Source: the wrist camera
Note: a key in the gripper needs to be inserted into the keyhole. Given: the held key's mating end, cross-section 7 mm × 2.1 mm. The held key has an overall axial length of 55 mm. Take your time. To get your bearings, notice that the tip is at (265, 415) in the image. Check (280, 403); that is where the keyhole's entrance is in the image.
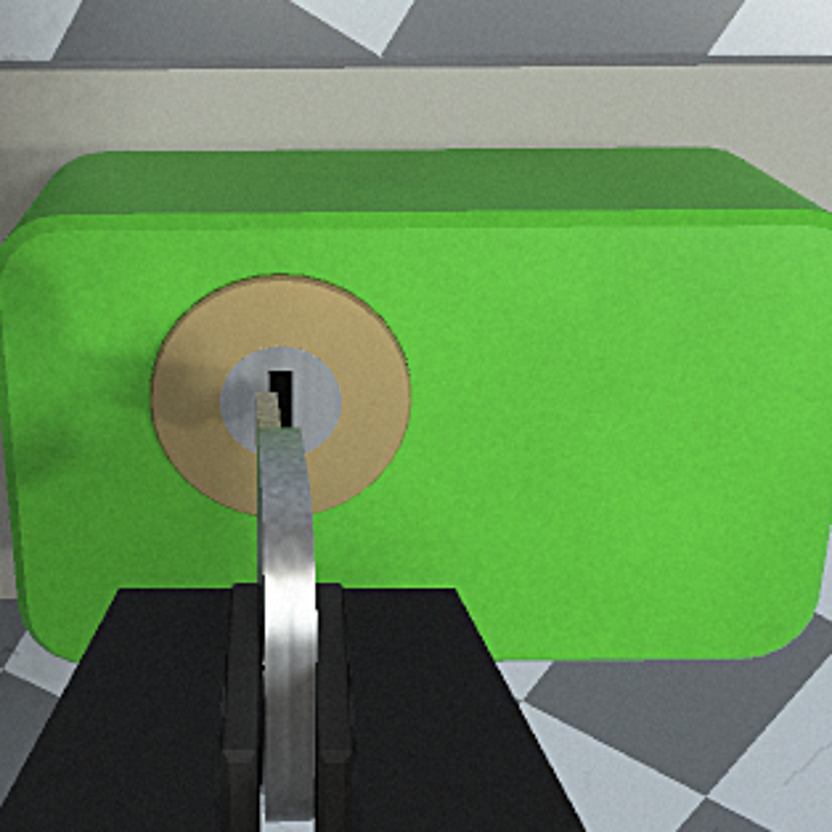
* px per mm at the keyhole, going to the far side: 8.6
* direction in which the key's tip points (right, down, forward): [-0.04, -0.28, 0.96]
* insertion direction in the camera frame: [-0.01, -0.35, 0.94]
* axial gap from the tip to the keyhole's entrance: 3.9 mm
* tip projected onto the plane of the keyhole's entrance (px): (266, 400)
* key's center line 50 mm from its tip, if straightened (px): (258, 717)

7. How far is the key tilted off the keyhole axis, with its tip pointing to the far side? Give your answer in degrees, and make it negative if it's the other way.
4

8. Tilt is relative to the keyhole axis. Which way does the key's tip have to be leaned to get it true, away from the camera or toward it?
Toward

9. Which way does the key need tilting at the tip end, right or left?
Right

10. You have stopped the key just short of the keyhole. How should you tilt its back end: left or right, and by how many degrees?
Left, 2°

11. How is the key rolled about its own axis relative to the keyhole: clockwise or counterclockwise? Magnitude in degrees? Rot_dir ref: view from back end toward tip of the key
0 deg

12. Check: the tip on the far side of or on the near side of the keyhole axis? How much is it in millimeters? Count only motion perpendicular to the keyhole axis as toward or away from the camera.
near side, 0.3 mm
